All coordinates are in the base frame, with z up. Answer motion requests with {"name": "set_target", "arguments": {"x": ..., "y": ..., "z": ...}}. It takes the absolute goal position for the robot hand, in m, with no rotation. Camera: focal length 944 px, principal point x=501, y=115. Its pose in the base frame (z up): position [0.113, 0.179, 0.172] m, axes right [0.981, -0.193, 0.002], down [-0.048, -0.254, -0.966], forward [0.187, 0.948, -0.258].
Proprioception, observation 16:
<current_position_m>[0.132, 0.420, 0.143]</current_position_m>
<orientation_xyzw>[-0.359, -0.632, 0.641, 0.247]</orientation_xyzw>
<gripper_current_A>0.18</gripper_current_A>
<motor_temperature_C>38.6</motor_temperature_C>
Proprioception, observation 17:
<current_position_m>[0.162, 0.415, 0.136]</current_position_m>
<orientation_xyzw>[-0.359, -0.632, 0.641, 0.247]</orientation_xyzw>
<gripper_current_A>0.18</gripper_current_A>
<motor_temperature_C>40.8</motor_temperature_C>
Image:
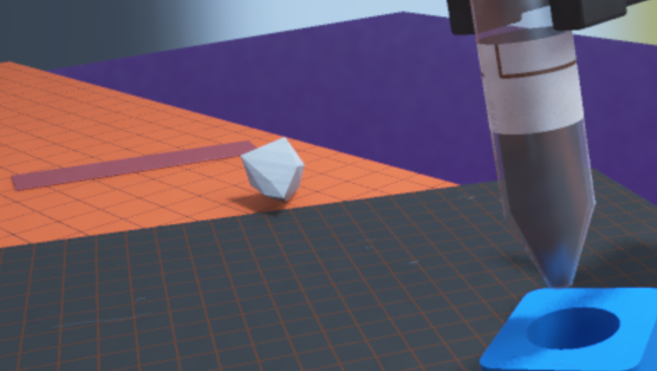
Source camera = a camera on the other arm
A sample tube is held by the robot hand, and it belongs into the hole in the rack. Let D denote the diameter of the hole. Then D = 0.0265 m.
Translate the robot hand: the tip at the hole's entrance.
{"name": "set_target", "arguments": {"x": 0.165, "y": 0.412, "z": 0.124}}
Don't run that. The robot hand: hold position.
{"name": "set_target", "arguments": {"x": 0.162, "y": 0.415, "z": 0.136}}
